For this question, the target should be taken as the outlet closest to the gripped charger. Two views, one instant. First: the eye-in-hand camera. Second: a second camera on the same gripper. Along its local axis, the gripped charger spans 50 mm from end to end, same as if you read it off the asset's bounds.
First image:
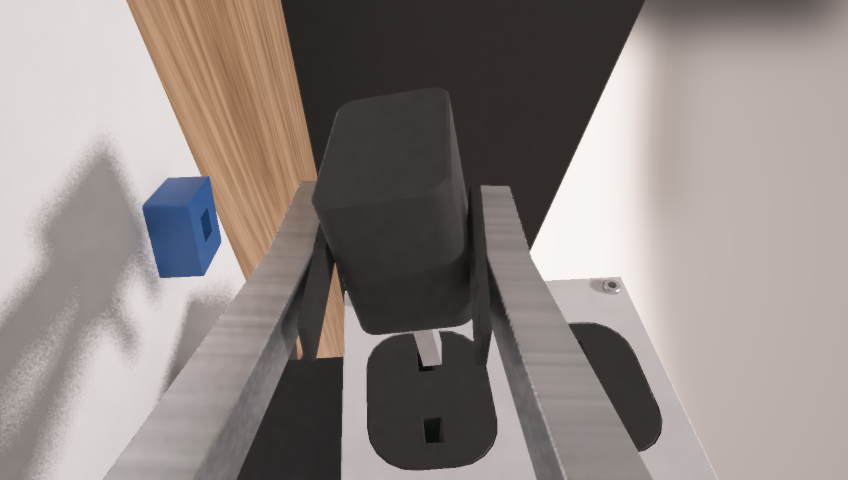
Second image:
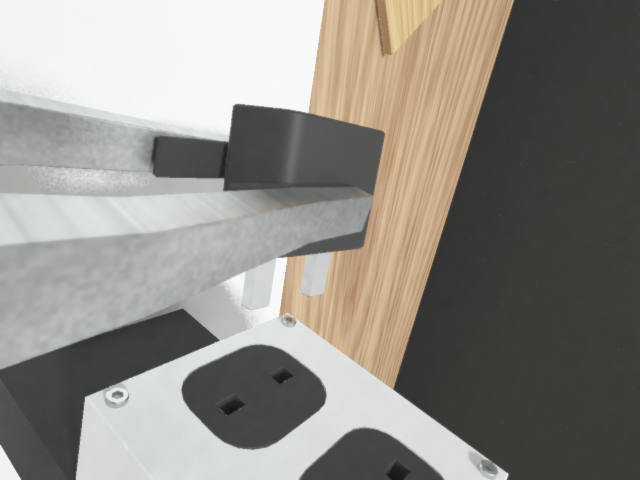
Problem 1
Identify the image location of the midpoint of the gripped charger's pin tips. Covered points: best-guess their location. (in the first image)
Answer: (433, 318)

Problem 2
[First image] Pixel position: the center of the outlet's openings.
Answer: (429, 393)

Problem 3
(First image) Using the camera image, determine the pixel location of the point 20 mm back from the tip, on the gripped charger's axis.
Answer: (417, 257)

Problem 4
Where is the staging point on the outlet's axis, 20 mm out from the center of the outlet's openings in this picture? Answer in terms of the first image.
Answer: (431, 350)

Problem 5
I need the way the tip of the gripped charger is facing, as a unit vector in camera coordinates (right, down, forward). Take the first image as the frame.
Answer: [0.18, 0.75, 0.64]

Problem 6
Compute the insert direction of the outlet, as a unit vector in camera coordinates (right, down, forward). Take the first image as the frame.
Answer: [-0.02, 0.74, 0.68]

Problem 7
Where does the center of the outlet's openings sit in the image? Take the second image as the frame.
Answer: (258, 388)

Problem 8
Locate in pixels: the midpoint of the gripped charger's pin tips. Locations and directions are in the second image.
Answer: (285, 300)

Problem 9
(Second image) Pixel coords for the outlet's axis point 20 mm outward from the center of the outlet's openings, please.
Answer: (274, 336)

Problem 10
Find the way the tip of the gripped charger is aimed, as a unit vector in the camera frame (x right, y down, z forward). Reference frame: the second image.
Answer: [-0.16, 0.96, 0.22]

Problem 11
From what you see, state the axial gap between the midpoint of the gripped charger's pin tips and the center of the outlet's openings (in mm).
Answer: 33

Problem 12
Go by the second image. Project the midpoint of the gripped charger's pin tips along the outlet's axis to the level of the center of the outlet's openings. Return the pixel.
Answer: (258, 388)

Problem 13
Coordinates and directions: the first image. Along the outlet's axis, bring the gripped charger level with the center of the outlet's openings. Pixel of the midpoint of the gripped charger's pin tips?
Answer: (429, 393)

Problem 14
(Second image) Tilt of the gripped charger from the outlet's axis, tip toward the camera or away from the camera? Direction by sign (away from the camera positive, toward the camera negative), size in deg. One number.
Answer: -9

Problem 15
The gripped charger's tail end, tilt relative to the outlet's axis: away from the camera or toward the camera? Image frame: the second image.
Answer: Away

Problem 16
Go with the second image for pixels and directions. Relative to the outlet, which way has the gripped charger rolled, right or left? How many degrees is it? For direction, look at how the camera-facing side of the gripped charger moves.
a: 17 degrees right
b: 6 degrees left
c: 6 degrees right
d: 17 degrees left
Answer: b

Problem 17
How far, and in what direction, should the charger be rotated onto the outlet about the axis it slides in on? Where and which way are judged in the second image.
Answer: 6 degrees counterclockwise

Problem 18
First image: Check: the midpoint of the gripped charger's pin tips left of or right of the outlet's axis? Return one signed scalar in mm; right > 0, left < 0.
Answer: 0
